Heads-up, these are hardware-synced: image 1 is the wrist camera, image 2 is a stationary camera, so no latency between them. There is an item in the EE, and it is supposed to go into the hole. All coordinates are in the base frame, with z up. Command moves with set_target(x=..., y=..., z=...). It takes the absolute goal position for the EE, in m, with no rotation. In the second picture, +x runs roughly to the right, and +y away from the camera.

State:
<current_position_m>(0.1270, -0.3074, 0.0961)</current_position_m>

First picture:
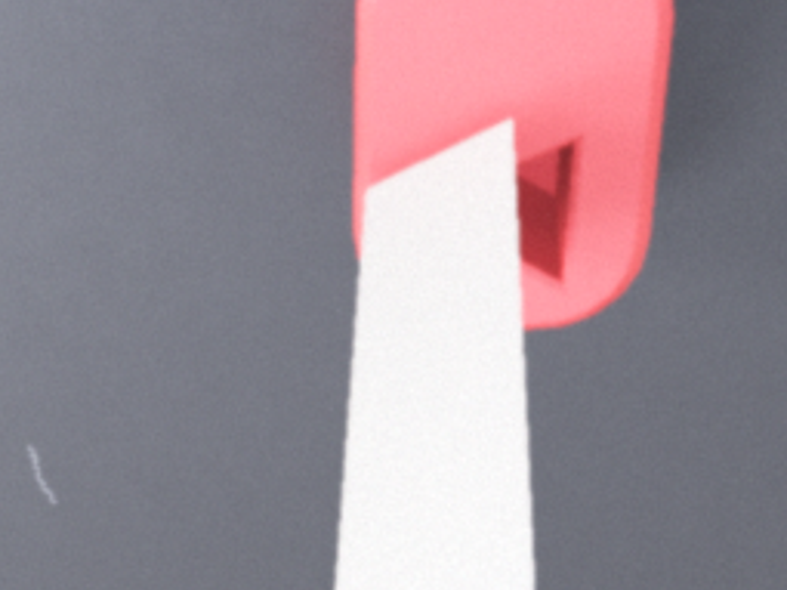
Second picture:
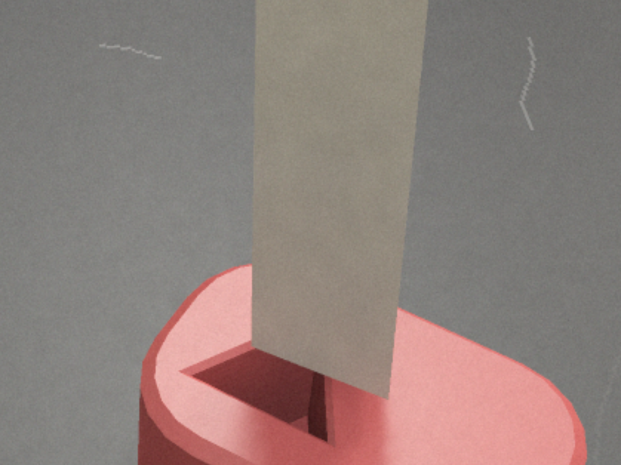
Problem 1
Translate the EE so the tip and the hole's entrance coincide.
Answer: set_target(x=0.1210, y=-0.3120, z=0.0945)
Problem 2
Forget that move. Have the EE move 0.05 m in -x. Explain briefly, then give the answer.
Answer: Now at (0.1270, -0.3074, 0.0961)
Move by (-0.0500, 0.0000, 0.0000)
x: 0.1270 - 0.0500 = 0.0770
y: -0.3074 + 0.0000 = -0.3074
z: 0.0961 + 0.0000 = 0.0961
So: set_target(x=0.0770, y=-0.3074, z=0.0961)
